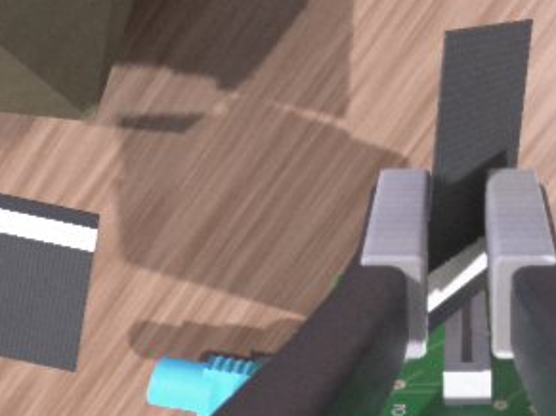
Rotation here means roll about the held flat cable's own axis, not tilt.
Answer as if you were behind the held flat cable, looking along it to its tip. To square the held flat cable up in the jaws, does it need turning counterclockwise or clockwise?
Counterclockwise
